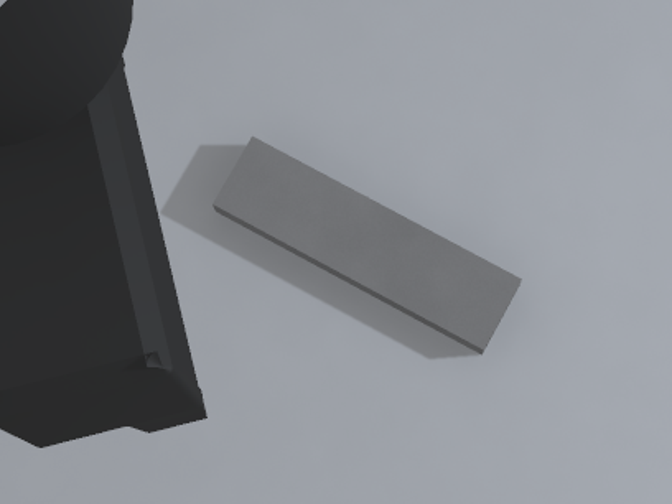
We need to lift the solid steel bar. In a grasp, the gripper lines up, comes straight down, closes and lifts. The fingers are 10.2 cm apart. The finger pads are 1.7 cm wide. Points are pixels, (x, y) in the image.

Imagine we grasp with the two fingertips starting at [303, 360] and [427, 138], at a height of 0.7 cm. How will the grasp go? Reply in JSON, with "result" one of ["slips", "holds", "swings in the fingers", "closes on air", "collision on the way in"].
{"result": "holds"}
